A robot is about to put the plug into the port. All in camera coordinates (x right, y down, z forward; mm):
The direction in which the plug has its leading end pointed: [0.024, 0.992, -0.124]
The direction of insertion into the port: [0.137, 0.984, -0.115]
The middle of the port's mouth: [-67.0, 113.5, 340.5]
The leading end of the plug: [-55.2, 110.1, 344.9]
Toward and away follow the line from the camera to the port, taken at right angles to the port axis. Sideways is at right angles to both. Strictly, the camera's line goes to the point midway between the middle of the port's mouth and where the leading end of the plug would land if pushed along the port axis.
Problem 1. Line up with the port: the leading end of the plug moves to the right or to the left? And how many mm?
Left, 12.8 mm
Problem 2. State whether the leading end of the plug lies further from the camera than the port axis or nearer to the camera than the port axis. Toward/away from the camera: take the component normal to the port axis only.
Further
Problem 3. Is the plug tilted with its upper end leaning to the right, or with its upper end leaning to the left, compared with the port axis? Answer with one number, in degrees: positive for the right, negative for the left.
6
